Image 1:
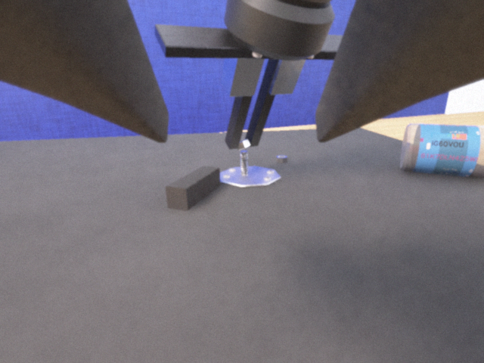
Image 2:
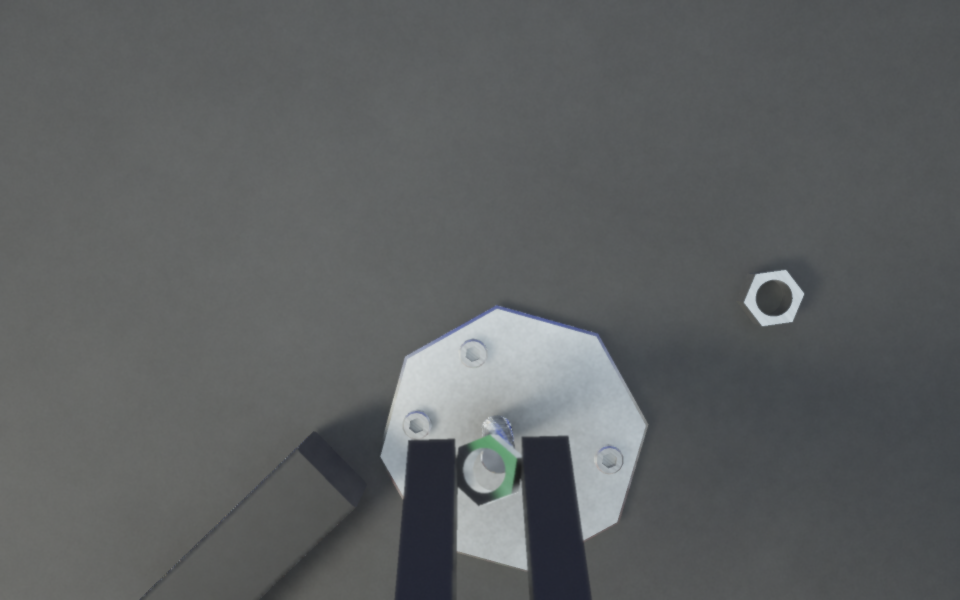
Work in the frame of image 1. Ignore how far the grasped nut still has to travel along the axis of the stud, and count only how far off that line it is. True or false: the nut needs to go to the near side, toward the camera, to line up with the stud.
False
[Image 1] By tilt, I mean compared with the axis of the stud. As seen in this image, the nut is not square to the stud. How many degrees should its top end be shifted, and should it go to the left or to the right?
21 degrees, to the right
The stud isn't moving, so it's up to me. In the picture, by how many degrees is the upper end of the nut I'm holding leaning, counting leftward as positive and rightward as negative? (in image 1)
21°
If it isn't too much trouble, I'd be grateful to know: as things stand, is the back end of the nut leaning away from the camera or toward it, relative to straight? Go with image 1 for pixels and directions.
Away
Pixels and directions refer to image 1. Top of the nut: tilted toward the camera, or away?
Away
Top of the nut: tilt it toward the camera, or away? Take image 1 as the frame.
Toward
